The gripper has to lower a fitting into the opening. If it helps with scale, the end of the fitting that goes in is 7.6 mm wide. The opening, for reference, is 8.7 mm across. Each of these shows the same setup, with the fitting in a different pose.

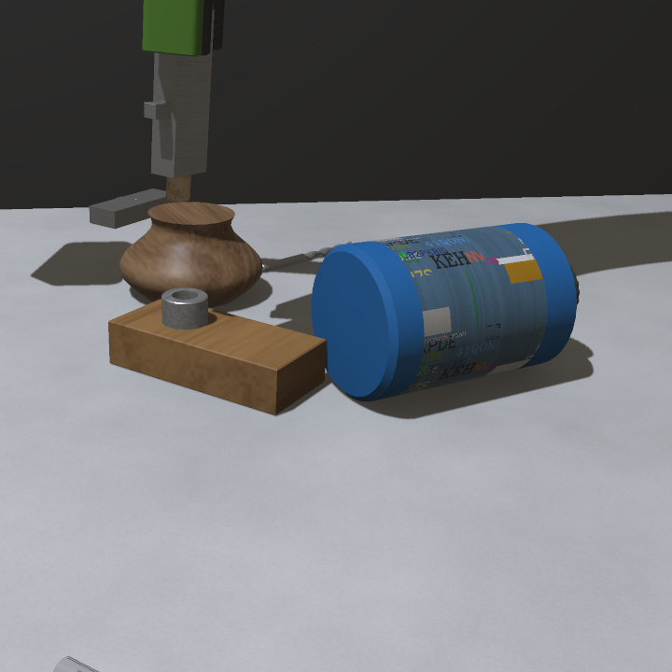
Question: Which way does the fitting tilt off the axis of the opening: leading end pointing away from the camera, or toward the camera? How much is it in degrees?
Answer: Toward, 1°
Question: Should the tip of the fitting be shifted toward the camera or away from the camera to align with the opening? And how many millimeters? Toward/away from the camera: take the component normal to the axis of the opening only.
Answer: Away, 3.2 mm
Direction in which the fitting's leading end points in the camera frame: [-0.10, 0.93, 0.35]
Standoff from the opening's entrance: 33.5 mm

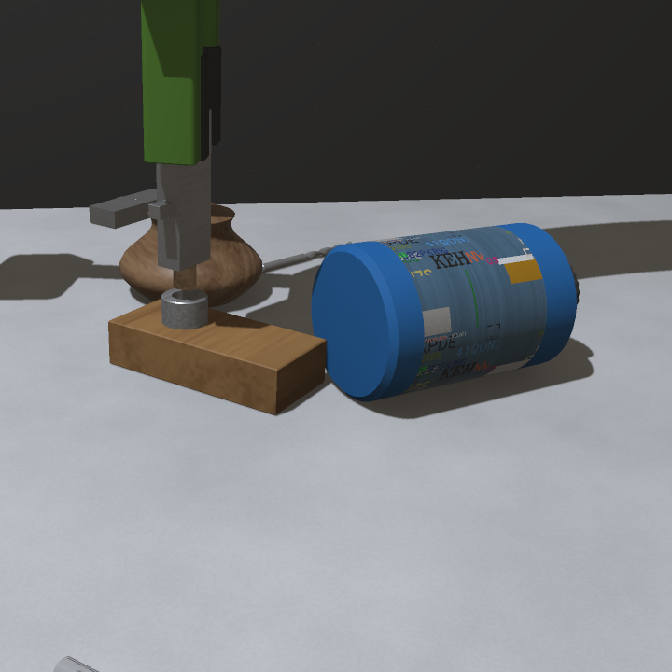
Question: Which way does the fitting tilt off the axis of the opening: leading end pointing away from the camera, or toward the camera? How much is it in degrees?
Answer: 0°
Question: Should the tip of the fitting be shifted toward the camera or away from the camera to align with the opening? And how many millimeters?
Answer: 0.0 mm
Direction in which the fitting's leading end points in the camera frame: [-0.05, 0.92, 0.38]
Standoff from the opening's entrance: 3.0 mm

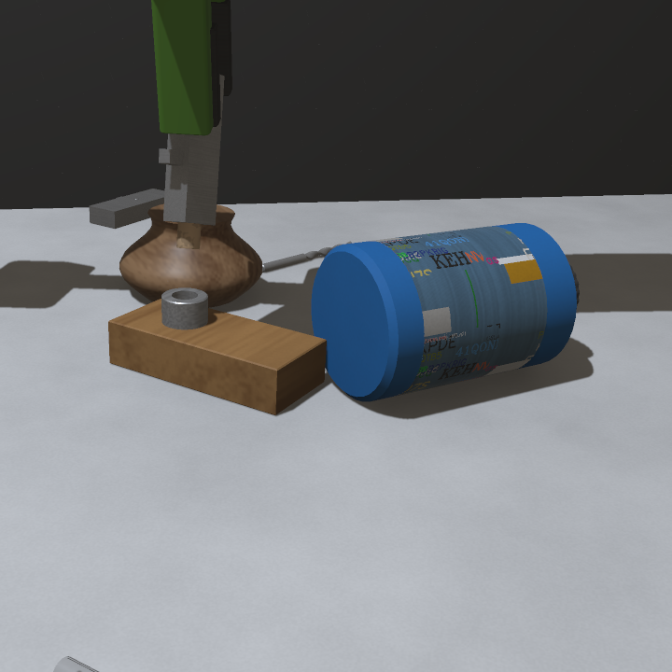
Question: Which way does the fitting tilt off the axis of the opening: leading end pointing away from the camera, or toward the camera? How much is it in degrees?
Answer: Toward, 17°
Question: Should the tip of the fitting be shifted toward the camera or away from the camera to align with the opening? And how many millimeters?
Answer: Toward, 2.4 mm
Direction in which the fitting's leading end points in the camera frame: [-0.07, 0.99, 0.08]
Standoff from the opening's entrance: 15.4 mm

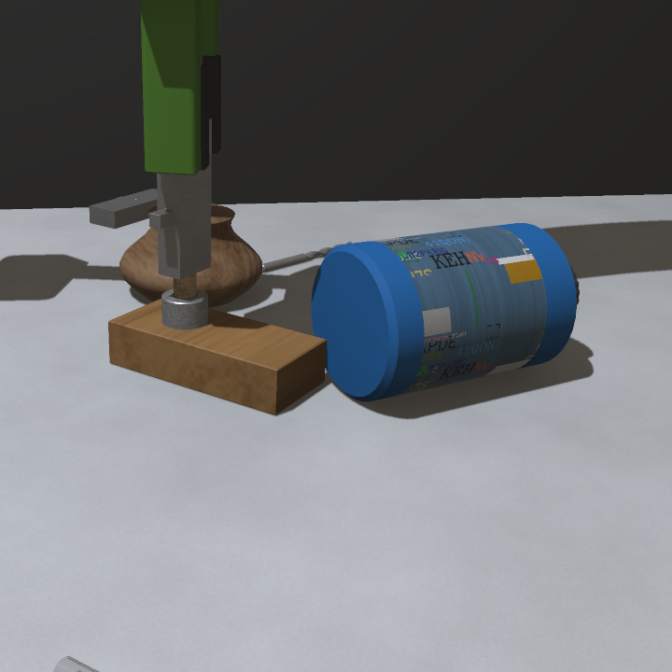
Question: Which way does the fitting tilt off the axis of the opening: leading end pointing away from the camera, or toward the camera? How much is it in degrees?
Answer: 0°
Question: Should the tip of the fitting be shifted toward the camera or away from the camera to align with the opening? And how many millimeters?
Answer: Toward, 0.3 mm
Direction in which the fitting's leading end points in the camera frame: [-0.06, 0.92, 0.38]
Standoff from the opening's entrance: 0.2 mm

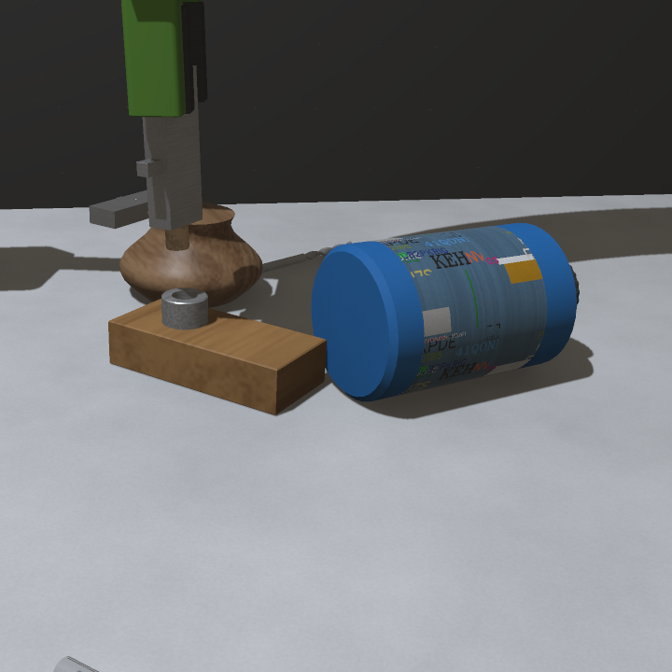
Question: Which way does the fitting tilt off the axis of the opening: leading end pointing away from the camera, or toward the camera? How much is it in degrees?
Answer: Toward, 1°
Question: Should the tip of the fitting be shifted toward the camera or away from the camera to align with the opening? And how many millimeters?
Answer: Toward, 2.1 mm
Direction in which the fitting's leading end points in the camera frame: [-0.01, 0.93, 0.36]
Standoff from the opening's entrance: 15.7 mm
